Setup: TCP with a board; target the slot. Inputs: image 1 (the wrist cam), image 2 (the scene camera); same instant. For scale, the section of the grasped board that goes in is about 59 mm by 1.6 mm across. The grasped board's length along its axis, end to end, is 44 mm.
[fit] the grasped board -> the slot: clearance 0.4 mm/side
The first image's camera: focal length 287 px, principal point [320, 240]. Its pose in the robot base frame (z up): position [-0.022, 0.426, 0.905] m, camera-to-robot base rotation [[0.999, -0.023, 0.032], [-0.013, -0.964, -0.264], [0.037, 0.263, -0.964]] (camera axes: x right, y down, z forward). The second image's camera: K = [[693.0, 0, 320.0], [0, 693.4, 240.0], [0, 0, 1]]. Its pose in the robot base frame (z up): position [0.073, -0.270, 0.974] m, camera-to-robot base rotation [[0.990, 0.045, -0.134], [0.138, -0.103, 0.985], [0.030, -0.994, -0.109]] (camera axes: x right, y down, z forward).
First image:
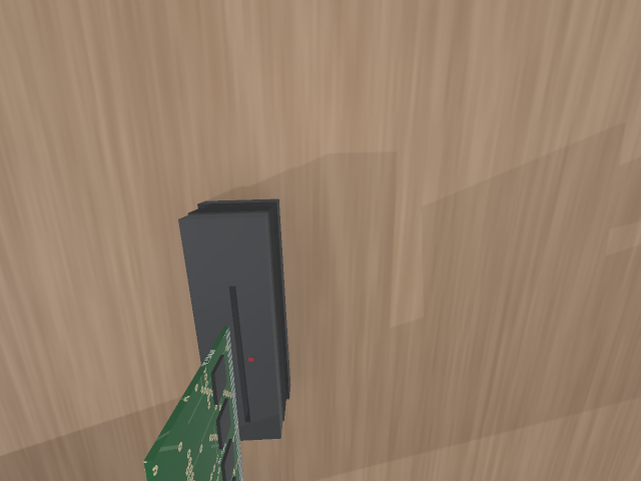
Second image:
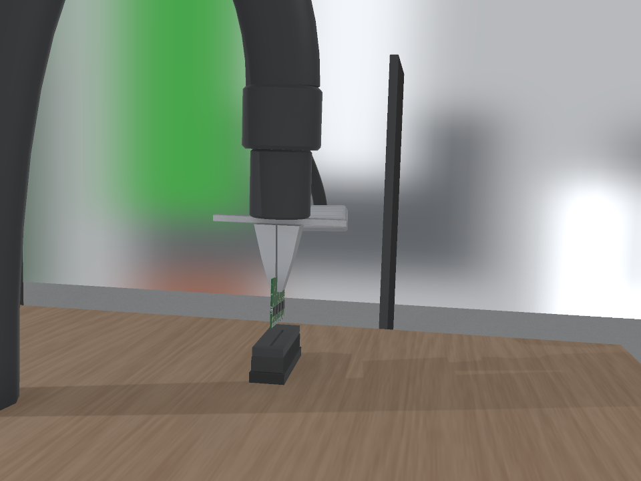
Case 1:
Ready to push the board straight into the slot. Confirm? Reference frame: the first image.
No. Tilt the board's rear end 3° farther from the camera, pivoting on its leading end. Move the board 3.2 mm left and 5.9 mm closer to the camera. Then guide it straight in.
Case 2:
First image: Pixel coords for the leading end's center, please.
[234, 407]
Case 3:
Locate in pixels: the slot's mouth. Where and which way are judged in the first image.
[240, 359]
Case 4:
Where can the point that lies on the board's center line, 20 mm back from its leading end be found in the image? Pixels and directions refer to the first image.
[214, 466]
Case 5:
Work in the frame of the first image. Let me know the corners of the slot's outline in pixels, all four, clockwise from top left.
[228, 287], [235, 286], [250, 421], [244, 422]
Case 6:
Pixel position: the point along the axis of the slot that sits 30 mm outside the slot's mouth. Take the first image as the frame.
[215, 431]
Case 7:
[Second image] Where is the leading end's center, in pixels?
[277, 322]
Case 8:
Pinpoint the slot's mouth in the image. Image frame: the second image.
[277, 337]
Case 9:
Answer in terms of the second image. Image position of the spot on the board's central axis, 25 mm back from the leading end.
[278, 296]
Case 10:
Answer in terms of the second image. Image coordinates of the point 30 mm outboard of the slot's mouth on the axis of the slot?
[277, 306]
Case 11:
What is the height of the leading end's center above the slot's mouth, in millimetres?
15.6 mm
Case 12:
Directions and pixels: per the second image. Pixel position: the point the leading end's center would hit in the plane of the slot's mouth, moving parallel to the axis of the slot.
[276, 339]
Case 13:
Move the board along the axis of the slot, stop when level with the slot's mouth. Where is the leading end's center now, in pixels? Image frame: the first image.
[244, 373]
